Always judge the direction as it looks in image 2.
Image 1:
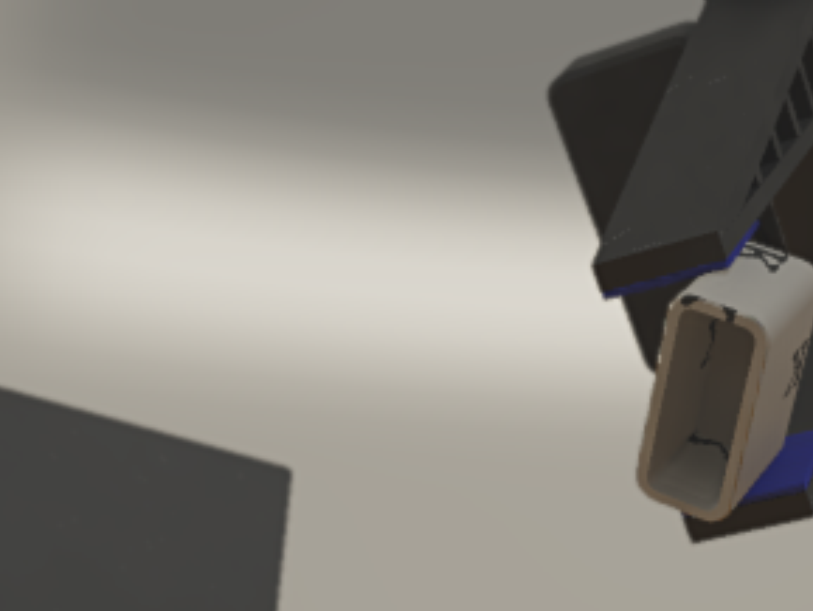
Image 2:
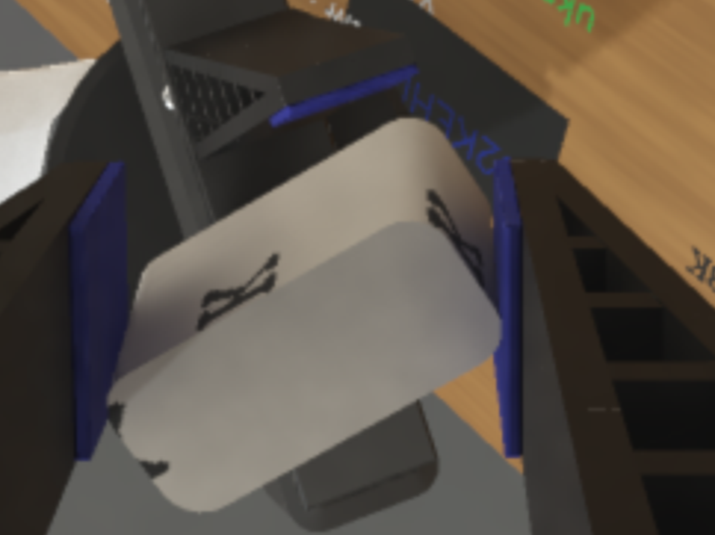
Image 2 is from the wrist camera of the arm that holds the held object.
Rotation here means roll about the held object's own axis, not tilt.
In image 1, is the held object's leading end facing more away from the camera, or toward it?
Toward
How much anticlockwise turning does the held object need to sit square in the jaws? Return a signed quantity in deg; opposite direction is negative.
-32
